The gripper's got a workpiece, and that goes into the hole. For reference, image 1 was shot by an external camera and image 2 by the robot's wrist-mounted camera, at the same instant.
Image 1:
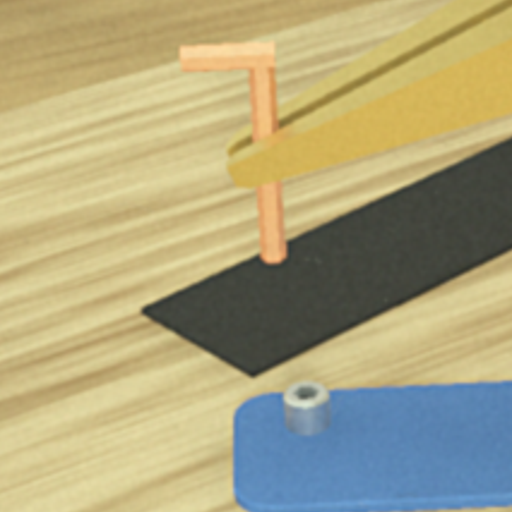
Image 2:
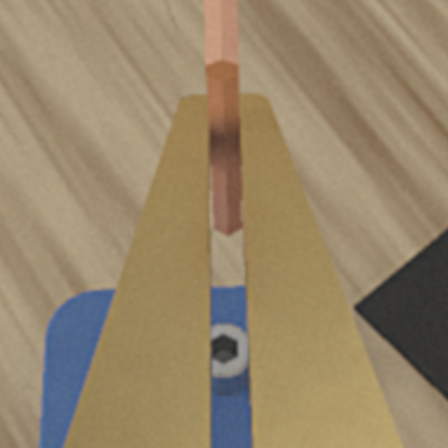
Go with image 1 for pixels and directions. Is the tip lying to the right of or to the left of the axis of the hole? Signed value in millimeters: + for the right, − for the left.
-4

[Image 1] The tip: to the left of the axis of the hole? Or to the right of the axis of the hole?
Left

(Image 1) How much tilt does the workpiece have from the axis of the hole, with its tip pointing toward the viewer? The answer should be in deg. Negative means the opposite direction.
0

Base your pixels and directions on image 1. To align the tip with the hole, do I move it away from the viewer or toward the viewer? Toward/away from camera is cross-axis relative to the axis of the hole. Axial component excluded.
Toward

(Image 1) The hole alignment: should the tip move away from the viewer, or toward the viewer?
Toward

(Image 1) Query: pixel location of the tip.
(273, 257)

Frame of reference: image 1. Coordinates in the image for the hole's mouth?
(306, 392)

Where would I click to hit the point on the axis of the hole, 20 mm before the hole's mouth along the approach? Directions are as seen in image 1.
(300, 276)

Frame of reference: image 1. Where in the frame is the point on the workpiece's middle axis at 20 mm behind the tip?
(265, 131)

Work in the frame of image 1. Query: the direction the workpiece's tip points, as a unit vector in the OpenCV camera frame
[0.03, 0.75, 0.66]

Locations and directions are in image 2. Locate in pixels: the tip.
(227, 223)

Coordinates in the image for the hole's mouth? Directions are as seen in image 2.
(223, 348)

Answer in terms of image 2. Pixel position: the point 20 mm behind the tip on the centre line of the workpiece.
(224, 120)

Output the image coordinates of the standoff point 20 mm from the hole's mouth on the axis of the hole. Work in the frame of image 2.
(221, 265)

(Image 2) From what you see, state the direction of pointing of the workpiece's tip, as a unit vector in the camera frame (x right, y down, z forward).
[0.02, 0.65, 0.76]

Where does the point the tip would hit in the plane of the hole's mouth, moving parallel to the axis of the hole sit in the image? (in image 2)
(229, 320)

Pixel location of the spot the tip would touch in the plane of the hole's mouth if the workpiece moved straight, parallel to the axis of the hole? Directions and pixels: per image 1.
(281, 390)
